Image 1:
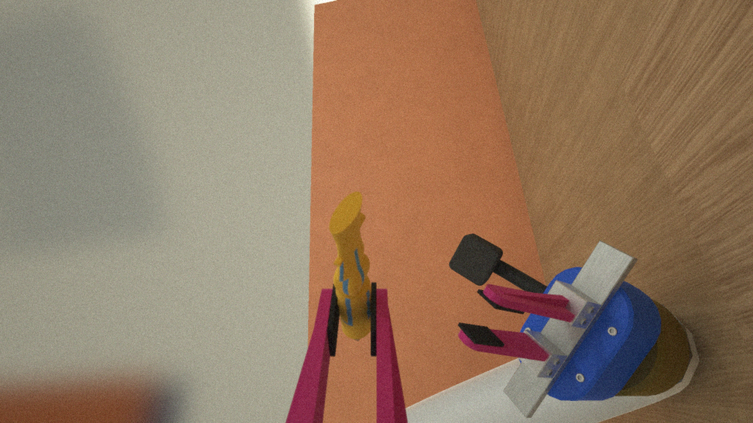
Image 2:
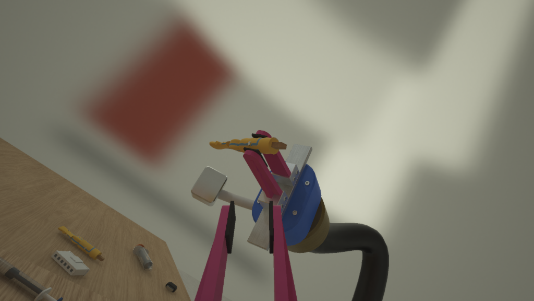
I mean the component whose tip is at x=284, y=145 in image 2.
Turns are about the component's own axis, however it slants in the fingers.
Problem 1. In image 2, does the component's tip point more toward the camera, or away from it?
Toward

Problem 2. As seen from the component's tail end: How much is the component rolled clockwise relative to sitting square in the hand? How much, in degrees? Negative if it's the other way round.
22

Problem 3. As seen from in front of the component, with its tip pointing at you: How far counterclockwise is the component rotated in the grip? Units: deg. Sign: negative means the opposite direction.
22

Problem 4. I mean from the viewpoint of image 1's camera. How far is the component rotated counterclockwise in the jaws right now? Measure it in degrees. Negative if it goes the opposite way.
-22

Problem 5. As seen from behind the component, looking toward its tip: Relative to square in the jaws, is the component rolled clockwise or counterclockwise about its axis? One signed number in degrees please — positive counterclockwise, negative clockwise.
-22
